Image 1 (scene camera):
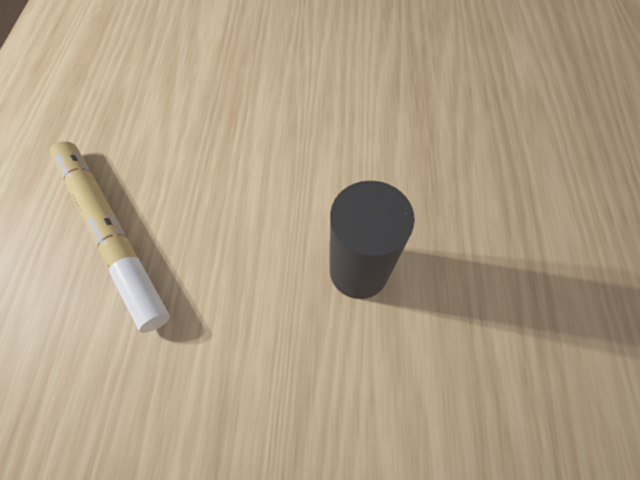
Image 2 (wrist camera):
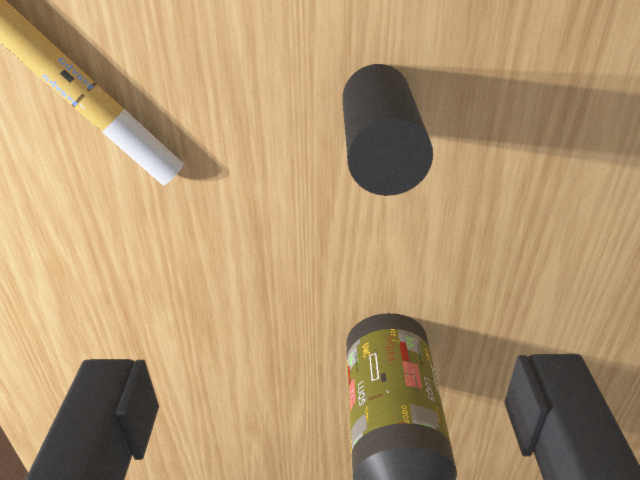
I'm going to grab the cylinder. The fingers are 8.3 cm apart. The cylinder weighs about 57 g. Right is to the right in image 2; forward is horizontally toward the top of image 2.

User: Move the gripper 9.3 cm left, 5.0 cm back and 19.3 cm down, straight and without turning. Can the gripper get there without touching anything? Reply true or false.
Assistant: false

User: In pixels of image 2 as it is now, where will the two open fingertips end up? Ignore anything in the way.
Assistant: [98, 176] and [238, 174]

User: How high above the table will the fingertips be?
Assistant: -1.3 cm
